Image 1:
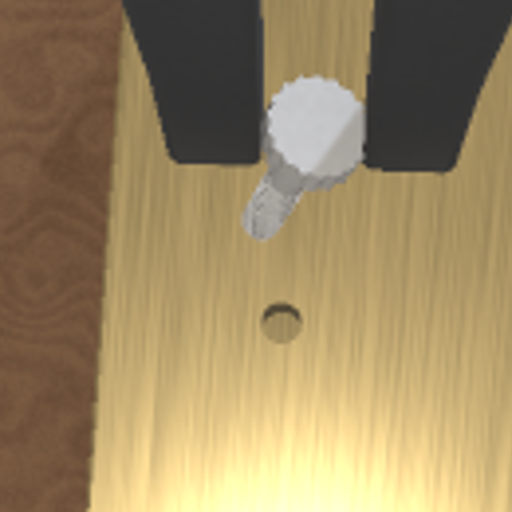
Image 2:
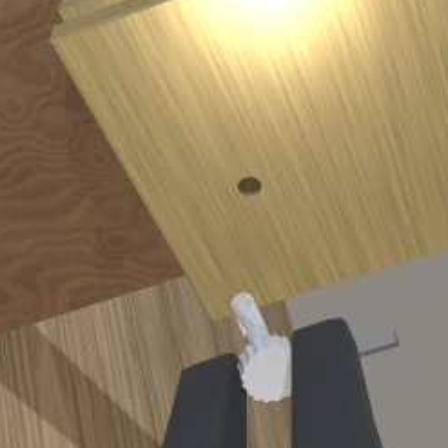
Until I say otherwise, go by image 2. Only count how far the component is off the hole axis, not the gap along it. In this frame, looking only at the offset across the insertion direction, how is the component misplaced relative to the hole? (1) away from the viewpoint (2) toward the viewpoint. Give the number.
2
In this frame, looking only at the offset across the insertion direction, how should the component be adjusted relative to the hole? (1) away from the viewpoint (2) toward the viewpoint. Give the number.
1
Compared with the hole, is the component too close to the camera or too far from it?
Too close
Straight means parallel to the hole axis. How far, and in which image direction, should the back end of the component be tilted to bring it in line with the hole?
10.5° to the left
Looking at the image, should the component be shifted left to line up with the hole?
No
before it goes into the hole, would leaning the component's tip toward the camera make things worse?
no
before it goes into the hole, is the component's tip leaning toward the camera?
no
